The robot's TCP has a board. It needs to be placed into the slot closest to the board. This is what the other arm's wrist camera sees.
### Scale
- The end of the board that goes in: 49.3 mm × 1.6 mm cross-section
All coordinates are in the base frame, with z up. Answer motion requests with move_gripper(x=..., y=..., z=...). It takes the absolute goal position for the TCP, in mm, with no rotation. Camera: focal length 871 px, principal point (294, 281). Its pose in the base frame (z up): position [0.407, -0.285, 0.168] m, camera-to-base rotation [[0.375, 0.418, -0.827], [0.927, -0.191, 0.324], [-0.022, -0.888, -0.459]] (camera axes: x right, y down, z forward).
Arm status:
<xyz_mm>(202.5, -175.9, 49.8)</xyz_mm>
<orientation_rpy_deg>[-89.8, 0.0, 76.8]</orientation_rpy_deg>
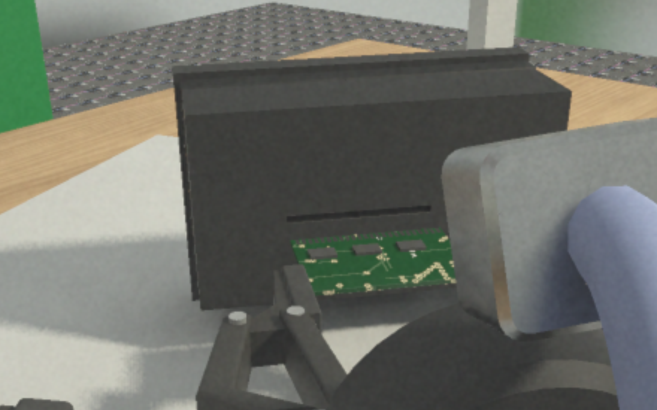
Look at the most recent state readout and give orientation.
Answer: [-89.8, 0.0, 76.8]
